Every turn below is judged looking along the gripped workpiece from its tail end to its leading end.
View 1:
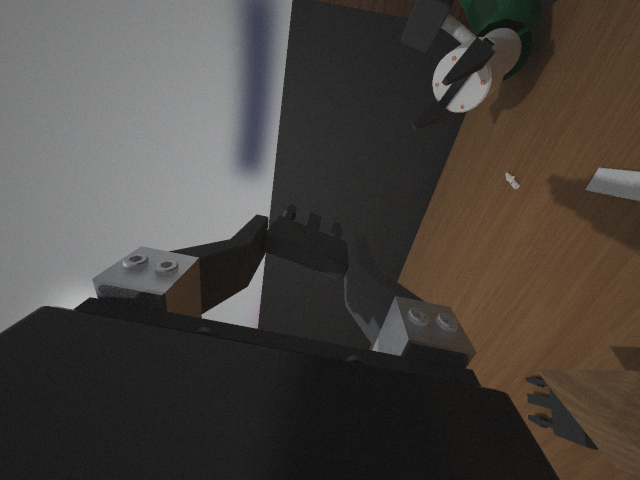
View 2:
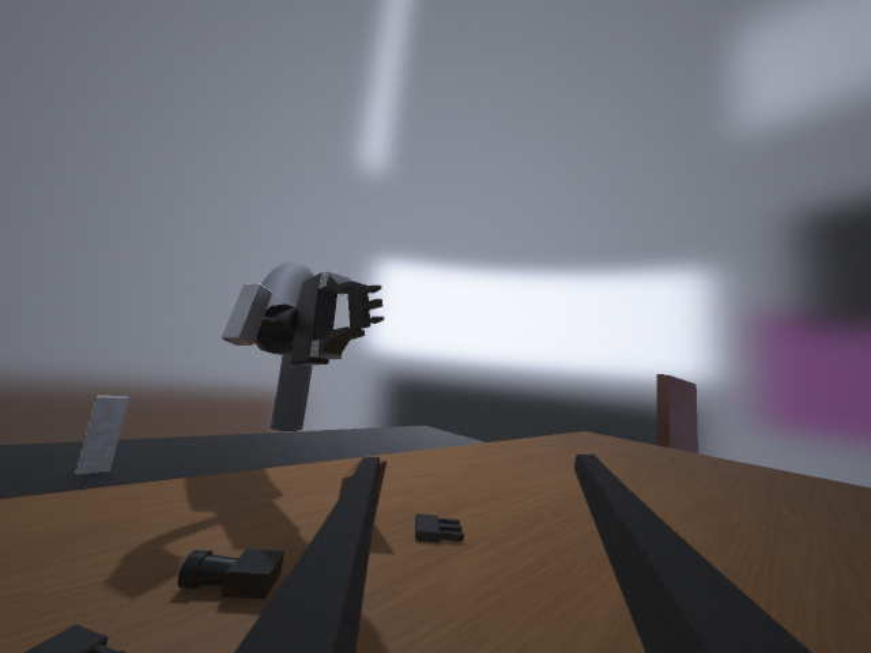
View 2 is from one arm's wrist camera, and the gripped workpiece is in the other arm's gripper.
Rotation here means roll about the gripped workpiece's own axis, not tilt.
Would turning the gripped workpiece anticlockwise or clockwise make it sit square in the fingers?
anticlockwise
